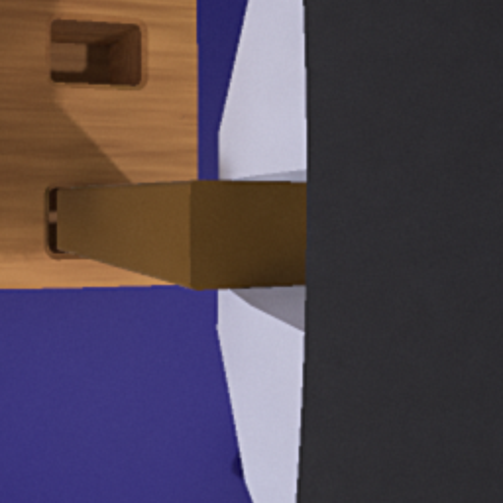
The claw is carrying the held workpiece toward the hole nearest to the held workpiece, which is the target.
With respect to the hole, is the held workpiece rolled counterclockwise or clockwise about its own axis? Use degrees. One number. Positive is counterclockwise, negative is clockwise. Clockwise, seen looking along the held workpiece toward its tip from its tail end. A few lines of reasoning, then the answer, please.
Across its tip, its midline runs from x=102, y=250 to x=102, y=188
Matched to the hole, that would run from x=102, y=250 to x=102, y=188
So it's rolled about 0°
Answer: 0
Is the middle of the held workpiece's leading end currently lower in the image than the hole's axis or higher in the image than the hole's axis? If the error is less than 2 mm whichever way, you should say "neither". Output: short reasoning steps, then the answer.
Tip at x=102, y=219, hole at x=96, y=220
Gap along the axis ≈ 4.5 mm
Pushed straight in, it lands at x=97, y=218
Its miss has a component of 2.2 px up in the image
Scale that way ≈ 4.29 px/mm
Offset = 2.2 / 4.29 = 0.5 mm
Answer: neither
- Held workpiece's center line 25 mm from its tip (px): x=136, y=222
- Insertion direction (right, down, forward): [-0.28, -0.01, 0.96]
